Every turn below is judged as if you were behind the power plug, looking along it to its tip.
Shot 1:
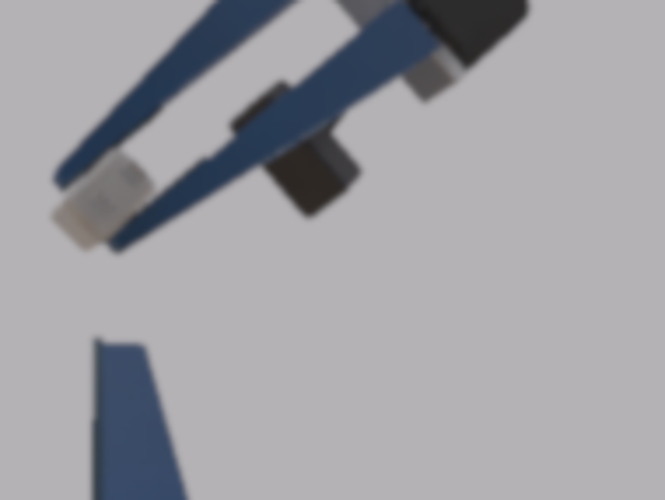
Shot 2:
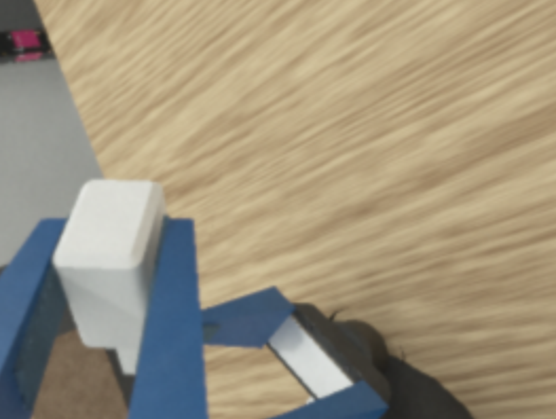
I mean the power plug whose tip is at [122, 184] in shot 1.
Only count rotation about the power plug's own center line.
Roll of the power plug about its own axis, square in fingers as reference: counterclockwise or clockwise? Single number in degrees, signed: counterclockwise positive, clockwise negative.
-5
